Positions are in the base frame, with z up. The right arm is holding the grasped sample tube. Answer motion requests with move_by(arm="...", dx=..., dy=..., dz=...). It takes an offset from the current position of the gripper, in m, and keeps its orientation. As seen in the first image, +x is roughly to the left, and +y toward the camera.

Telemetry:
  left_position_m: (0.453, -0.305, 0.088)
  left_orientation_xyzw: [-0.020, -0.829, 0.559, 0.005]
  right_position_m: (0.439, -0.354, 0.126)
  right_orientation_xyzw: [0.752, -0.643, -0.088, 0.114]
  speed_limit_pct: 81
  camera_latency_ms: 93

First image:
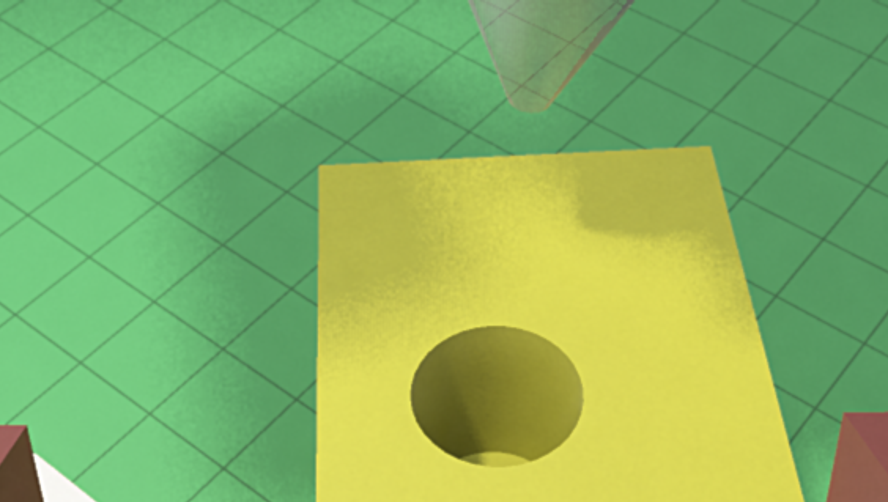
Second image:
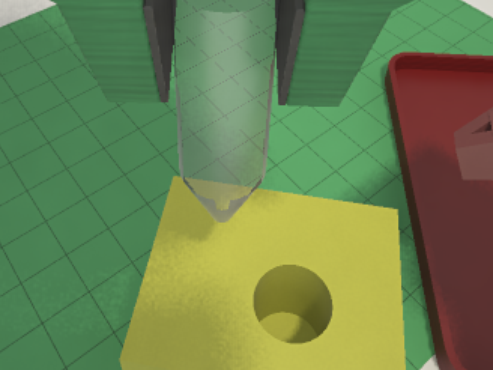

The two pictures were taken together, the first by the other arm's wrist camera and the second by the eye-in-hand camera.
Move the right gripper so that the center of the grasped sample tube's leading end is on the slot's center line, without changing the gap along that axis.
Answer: move_by(arm="right", dx=0.004, dy=0.018, dz=0.000)
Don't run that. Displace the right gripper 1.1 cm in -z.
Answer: move_by(arm="right", dx=0.000, dy=0.000, dz=-0.011)
